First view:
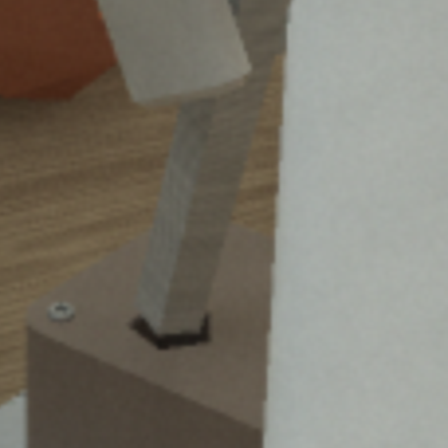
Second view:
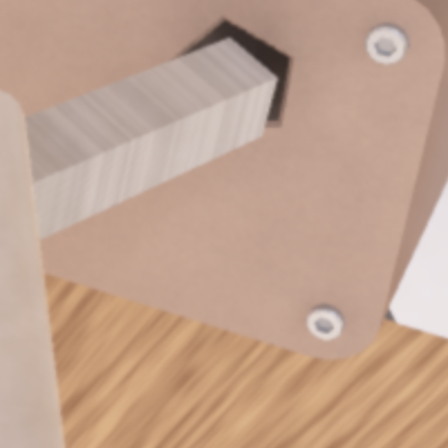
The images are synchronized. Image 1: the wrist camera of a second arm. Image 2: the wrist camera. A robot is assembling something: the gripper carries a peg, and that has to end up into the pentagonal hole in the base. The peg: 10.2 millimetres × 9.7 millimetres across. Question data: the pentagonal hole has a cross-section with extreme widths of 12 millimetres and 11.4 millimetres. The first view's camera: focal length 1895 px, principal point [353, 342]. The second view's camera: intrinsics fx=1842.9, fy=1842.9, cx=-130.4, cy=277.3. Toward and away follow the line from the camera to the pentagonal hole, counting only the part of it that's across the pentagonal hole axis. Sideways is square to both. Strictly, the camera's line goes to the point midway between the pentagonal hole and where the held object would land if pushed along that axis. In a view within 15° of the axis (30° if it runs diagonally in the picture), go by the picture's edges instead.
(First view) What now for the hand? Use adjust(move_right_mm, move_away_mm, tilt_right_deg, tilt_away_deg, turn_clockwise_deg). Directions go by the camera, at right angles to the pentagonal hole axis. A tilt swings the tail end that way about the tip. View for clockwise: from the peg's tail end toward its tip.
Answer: adjust(0.5, -0.3, -7, 17, -1)
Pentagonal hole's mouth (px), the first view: [174, 325]
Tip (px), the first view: [171, 310]
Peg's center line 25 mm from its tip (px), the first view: [201, 190]
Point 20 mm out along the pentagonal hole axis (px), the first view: [180, 205]
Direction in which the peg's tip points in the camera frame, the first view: [-0.23, 0.63, 0.74]
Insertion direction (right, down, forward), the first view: [-0.10, 0.84, 0.54]
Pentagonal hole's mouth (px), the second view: [233, 78]
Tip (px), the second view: [232, 91]
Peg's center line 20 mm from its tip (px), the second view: [116, 140]
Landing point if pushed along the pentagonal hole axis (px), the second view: [239, 79]
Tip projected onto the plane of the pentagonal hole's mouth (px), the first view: [170, 324]
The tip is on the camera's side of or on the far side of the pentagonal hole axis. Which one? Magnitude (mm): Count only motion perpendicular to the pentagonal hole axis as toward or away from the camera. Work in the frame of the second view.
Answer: 0.3 mm to the camera's side
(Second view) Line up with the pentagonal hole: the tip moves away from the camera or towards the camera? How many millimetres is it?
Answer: 0.3 mm away
